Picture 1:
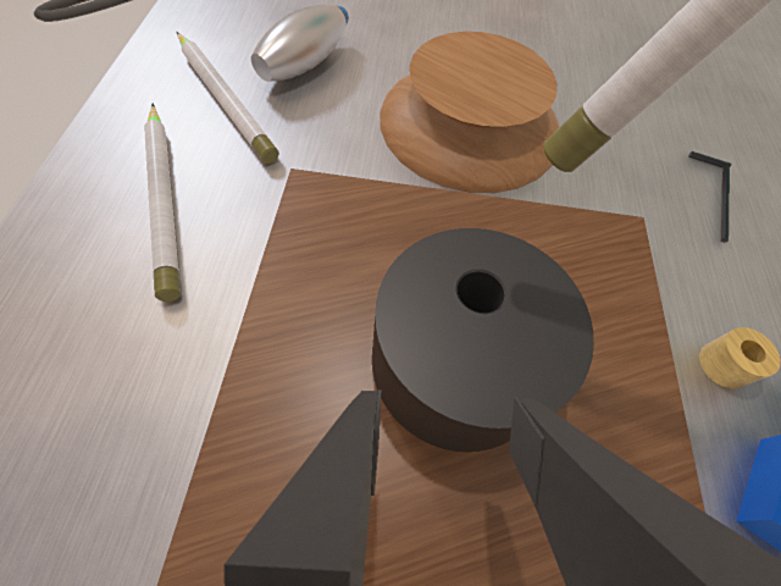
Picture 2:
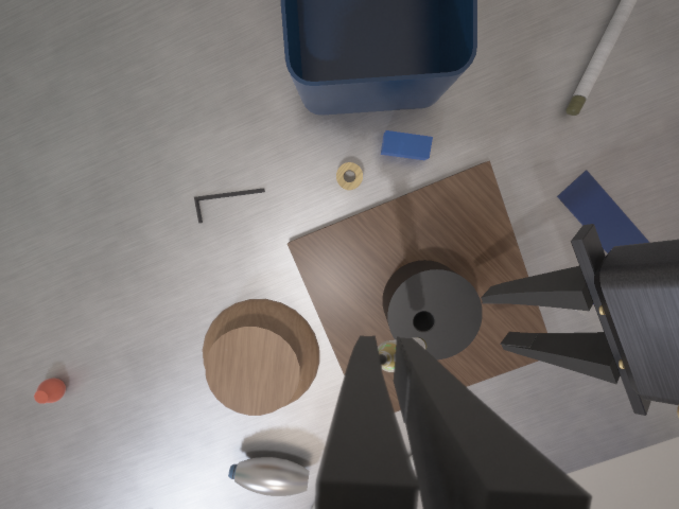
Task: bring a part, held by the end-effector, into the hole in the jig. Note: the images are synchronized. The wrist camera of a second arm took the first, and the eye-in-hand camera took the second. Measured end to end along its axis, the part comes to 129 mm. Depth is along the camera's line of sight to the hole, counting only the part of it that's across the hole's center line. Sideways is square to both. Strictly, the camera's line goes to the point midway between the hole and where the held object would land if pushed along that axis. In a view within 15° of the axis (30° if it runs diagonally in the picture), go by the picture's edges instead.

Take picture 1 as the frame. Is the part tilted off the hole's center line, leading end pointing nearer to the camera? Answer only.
Yes

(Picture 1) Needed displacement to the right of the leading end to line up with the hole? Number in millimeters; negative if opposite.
-1.7

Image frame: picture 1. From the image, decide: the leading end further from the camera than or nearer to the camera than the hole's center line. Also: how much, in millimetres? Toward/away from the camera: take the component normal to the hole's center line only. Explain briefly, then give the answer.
Picture 1: leading end at (556, 159), hole at (481, 290)
Picture 2: leading end at (418, 345), hole at (424, 321)
Let g be the gap along the axis, d the offset away from picture 1's camera, and s the offset to the right in picture 1
s ≈ 1.7 mm
In picture 1 it looks 38.0 mm out along the axis: 0.55 g + 0.84 d - 0.01 s = 38.0
In picture 2 it looks 10.8 mm out along the axis: 0.39 g - 0.49 d - 0.78 s = 10.8
Solving: g = 48.3 mm, d = 13.7 mm
So: 13.7 mm further
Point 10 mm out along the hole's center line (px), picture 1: (489, 275)
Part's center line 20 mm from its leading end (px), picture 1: (626, 95)
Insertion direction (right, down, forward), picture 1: [-0.07, 0.49, 0.87]
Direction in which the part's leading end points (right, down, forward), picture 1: [-0.50, 0.48, 0.72]
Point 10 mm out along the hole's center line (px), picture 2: (426, 326)
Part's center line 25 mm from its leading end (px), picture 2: (414, 347)
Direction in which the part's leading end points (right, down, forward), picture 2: [0.30, 0.21, 0.93]
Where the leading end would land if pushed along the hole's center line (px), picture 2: (405, 319)
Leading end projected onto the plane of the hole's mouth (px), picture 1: (501, 263)
